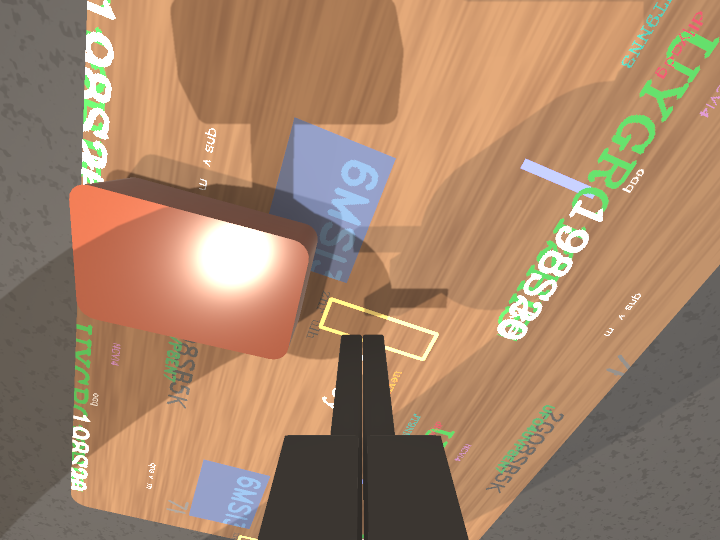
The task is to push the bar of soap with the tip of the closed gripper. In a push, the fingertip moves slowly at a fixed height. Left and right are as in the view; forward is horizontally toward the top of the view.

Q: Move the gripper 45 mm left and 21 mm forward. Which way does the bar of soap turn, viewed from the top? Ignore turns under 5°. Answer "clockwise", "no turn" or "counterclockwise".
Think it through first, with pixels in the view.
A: The push goes from [362, 342] to [244, 296].
In the view, it goes mostly left.
The center of mass is at [204, 269]. Projected to the push's height, it's at [195, 277].
The push's line passes through the center of mass.
Pushing left, through the center of mass, slides it with almost no turn.
Answer: no turn

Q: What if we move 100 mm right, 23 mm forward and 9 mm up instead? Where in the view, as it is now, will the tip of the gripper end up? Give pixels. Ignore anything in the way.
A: [649, 303]

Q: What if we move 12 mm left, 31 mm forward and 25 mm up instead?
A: [320, 304]

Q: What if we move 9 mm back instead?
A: [362, 359]
